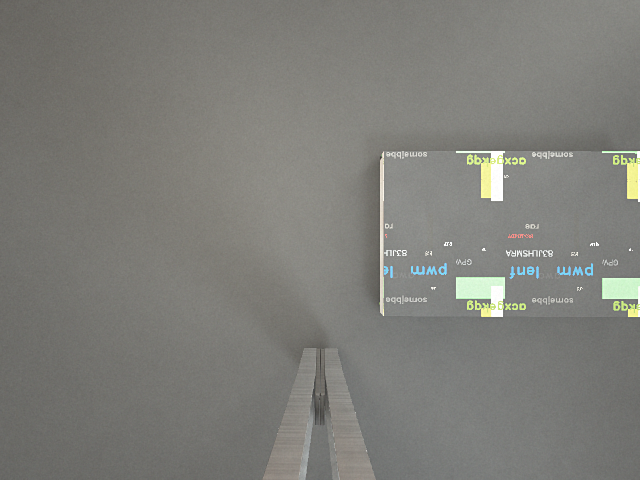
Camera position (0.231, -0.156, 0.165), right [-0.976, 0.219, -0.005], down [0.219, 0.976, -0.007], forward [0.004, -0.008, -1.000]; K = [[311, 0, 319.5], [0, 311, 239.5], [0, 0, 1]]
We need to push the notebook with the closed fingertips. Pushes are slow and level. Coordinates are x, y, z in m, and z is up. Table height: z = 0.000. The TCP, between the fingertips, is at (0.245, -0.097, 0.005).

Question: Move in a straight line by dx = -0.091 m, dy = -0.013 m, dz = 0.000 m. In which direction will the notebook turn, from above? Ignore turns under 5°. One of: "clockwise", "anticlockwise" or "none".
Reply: none
